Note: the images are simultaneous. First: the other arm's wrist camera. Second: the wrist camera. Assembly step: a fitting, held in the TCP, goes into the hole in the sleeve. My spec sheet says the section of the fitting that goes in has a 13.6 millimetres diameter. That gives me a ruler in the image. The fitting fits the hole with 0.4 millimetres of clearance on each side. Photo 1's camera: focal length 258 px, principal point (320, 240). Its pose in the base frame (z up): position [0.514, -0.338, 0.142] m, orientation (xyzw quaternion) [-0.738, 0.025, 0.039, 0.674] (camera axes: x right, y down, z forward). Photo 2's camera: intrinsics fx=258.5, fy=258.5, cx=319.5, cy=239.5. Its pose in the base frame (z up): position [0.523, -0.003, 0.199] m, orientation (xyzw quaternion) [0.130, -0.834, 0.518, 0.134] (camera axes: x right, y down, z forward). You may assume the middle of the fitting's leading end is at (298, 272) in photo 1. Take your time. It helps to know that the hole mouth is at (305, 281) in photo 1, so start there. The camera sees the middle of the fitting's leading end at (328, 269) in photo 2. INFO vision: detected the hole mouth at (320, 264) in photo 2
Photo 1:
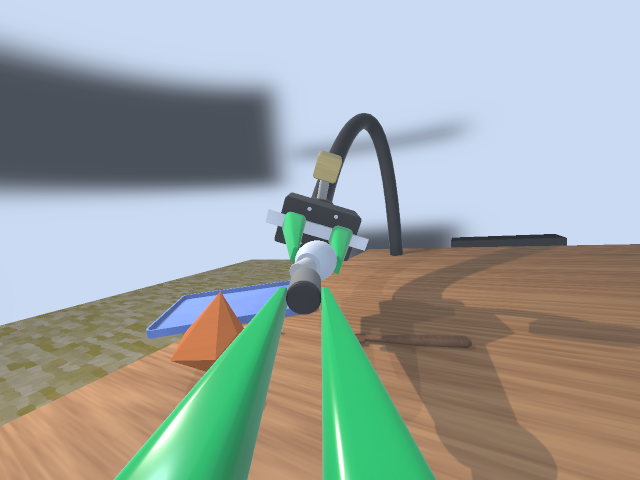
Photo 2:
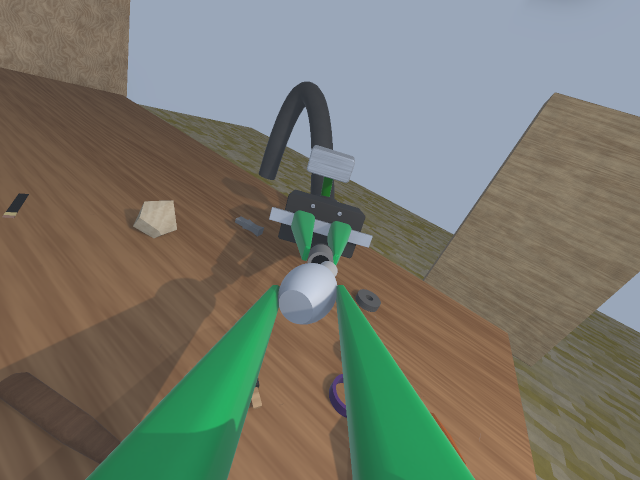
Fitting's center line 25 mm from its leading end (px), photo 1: (311, 264)
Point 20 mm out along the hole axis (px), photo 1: (307, 270)
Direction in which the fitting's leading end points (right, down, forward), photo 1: [-0.33, 0.15, -0.93]
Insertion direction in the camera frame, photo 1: [0.00, 0.27, -0.96]
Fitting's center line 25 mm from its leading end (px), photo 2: (316, 283)
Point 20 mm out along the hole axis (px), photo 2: (320, 274)
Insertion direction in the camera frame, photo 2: [0.01, -0.27, 0.96]
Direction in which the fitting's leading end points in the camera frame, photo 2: [0.35, -0.26, 0.90]
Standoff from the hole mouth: 11 mm
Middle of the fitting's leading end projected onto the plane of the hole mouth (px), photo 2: (328, 264)
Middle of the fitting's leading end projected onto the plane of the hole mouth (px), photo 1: (296, 279)
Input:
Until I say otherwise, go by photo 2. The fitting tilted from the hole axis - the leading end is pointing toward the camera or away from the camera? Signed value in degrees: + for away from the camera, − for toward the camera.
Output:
0
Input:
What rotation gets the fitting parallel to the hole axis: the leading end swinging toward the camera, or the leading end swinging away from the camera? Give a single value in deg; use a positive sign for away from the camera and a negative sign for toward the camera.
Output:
0
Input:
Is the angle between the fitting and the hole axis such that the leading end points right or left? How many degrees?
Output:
20 degrees right
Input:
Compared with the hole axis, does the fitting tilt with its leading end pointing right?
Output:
Yes
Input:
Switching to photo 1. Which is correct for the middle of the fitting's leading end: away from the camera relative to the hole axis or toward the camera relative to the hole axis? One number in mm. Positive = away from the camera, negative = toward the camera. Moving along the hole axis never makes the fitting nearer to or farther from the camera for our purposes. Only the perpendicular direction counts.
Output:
-1
